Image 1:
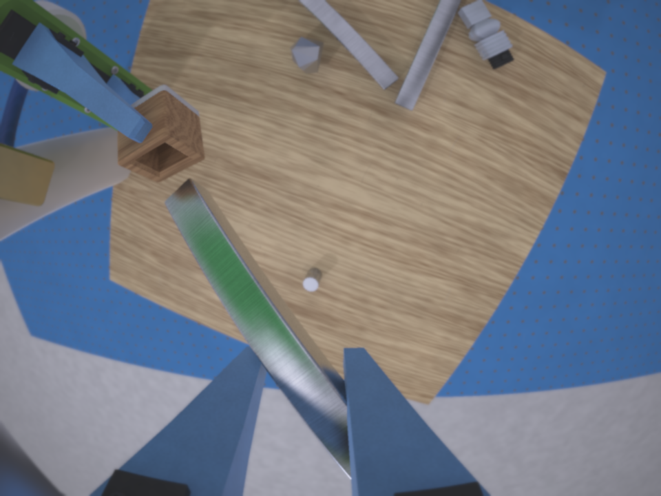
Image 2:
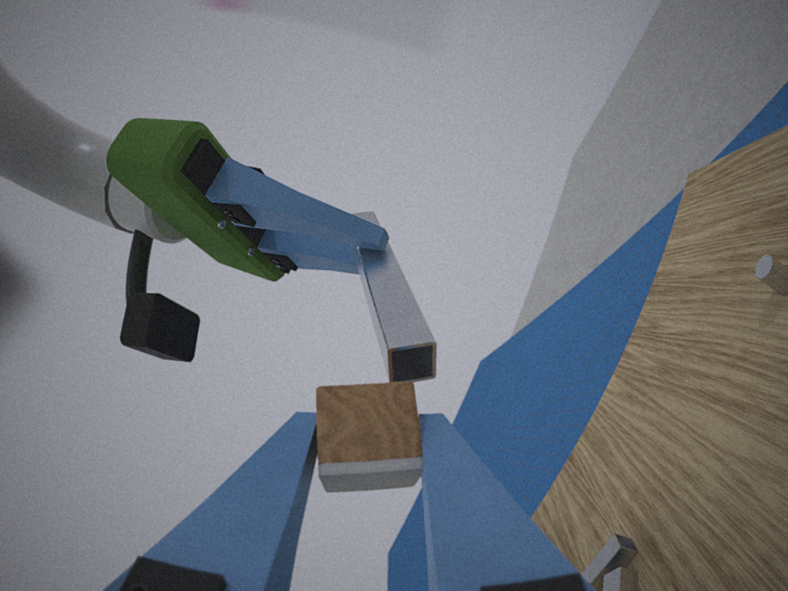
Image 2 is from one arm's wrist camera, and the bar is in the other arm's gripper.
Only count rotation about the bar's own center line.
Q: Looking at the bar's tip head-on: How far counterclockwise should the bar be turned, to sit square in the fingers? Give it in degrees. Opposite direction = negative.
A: 18
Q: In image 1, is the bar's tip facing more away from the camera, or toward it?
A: away
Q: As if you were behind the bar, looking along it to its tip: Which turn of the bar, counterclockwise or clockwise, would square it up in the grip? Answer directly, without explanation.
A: clockwise
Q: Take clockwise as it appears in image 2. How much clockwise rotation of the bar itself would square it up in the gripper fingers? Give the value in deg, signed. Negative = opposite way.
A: -18
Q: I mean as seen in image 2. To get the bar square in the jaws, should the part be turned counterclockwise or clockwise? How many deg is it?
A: 18° counterclockwise
